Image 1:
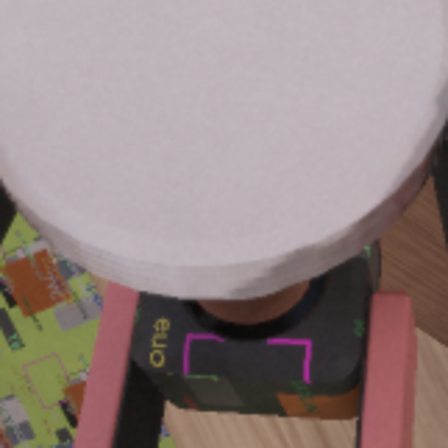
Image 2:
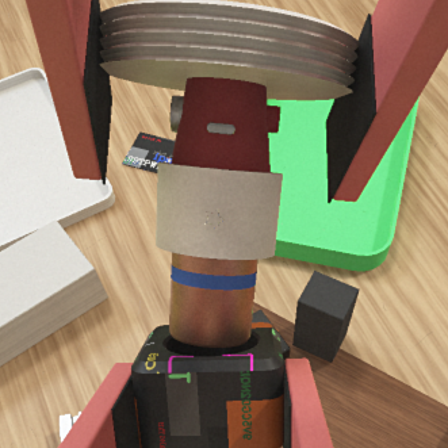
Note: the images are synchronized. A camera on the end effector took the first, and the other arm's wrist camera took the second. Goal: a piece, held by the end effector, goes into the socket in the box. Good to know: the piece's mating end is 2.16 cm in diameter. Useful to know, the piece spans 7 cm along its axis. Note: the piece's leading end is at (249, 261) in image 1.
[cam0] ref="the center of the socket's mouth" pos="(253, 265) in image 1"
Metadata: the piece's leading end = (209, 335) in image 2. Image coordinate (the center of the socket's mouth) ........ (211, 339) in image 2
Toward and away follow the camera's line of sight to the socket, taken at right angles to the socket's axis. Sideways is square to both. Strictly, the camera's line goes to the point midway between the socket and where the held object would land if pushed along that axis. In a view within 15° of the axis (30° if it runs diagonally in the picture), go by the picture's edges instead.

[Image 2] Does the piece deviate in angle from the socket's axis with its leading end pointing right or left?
Left

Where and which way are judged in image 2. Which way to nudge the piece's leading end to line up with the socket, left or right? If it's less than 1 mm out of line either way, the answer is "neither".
neither
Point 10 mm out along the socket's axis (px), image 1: (242, 240)
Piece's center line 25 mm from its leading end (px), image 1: (238, 195)
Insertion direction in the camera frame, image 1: [0.14, 0.55, 0.83]
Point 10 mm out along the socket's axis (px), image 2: (209, 303)
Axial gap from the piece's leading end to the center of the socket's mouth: 1 mm
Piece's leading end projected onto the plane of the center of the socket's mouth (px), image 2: (210, 339)
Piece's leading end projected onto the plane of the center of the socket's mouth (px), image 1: (250, 264)
